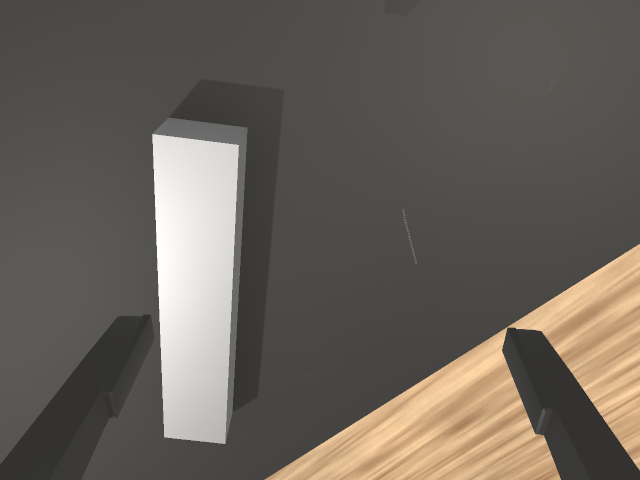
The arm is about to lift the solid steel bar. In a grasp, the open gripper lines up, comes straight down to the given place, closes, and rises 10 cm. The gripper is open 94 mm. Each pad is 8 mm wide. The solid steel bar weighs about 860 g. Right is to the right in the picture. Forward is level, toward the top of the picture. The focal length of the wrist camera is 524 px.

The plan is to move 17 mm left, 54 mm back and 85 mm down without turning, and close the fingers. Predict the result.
A finger hits the solid steel bar on the way in.
